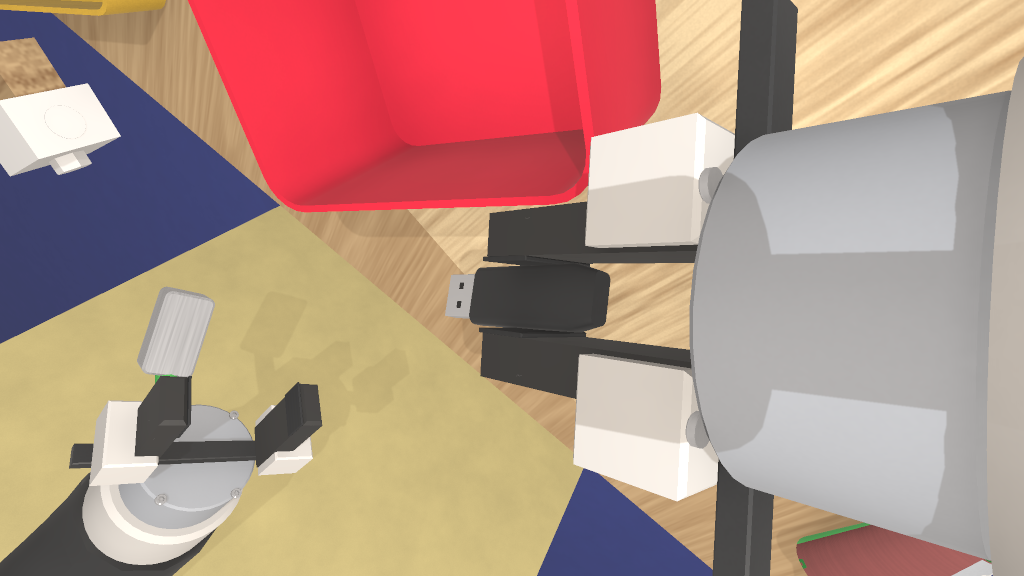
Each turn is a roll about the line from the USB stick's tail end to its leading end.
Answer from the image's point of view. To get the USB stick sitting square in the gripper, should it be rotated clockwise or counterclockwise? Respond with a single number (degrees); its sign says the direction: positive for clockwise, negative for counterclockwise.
-8
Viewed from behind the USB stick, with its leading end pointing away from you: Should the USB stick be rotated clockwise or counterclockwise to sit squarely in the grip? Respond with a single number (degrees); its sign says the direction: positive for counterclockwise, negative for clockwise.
8
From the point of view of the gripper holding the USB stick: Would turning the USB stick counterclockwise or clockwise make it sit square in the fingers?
counterclockwise
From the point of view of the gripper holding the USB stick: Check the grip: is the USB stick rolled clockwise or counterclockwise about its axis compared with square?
clockwise
